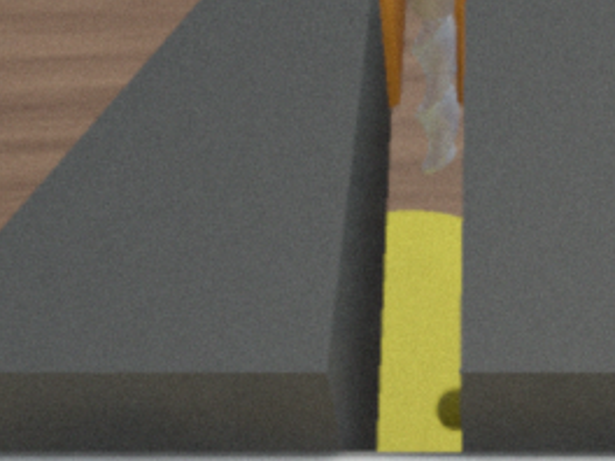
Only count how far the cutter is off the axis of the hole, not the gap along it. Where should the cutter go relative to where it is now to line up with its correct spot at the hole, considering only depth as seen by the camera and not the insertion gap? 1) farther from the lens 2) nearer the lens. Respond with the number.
2

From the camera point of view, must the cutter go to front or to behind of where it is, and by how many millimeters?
To front, 3 mm

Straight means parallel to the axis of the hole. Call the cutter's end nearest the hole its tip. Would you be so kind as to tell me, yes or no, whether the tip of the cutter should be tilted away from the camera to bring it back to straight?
No

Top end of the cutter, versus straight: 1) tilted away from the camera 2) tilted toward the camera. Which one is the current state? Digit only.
2

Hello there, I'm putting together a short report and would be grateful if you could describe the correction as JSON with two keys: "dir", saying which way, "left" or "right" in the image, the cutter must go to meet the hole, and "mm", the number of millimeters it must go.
{"dir": "right", "mm": 5}

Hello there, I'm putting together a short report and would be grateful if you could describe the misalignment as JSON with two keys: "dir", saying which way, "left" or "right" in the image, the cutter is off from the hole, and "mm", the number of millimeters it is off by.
{"dir": "left", "mm": 5}

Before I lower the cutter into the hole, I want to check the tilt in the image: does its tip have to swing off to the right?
No

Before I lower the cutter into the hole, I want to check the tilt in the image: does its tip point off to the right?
Yes
